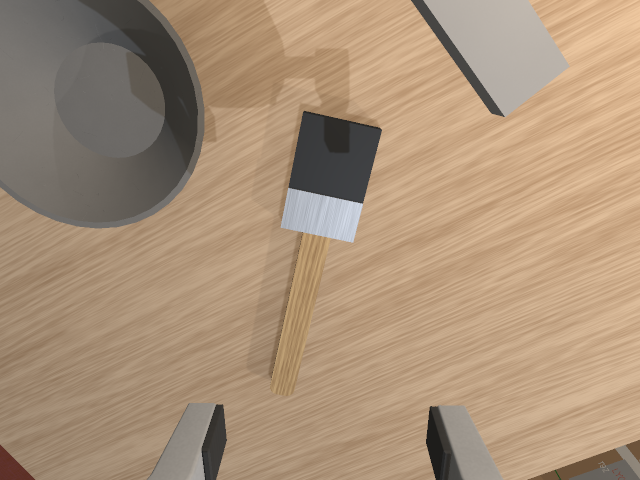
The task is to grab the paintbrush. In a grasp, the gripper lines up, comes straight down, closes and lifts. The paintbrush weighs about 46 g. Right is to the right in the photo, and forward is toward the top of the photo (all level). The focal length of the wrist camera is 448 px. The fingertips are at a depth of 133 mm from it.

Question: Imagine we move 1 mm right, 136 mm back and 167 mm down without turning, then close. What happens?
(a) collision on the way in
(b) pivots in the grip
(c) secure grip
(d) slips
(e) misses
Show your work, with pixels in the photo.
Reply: Open fingertips: (287, 402) and (367, 403)
Their height above the table: 5 mm
Way in: clear.
Between the pads: nothing. They close 6 mm to the side of it.
Answer: e
